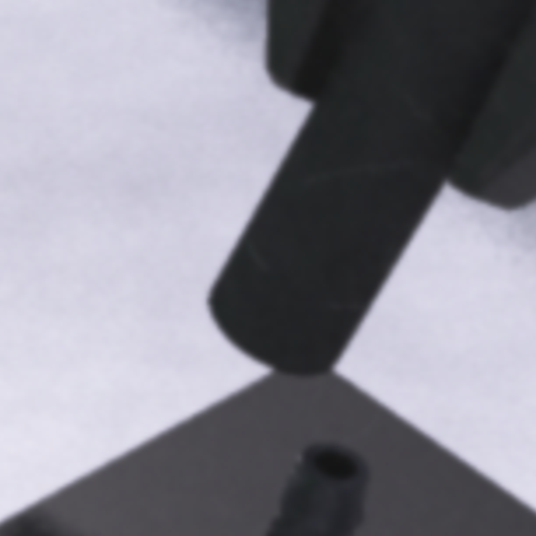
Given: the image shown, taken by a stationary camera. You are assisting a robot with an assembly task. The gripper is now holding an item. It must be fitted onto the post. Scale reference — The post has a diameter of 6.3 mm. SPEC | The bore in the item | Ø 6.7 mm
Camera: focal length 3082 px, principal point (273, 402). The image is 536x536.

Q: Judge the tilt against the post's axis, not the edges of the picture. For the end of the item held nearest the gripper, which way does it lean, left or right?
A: right
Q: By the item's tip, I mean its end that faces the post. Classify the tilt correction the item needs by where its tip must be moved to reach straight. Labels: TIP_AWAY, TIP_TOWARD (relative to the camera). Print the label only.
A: TIP_AWAY
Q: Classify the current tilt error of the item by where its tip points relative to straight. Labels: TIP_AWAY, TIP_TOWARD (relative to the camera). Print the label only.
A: TIP_TOWARD
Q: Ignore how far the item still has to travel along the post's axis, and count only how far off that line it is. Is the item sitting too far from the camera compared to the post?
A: Yes
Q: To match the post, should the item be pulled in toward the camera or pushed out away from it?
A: Pulled in
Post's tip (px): (335, 465)
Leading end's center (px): (272, 328)
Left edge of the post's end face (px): (302, 454)
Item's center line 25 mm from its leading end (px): (432, 51)
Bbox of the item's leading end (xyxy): [205, 279, 339, 379]
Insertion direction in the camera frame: [-0.25, 0.77, 0.58]
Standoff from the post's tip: 2 mm
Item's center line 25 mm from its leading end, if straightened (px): (366, 31)
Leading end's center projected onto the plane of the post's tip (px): (264, 355)
